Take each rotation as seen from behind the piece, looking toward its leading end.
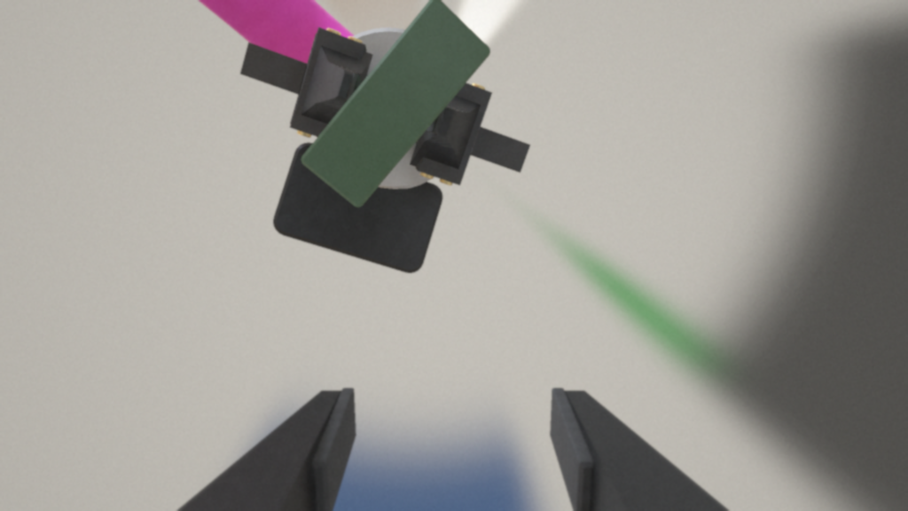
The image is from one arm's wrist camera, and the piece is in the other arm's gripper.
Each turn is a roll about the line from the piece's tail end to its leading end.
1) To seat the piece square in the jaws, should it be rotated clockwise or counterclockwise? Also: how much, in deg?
clockwise, 22 degrees
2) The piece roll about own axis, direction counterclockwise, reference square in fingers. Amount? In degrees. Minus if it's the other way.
22
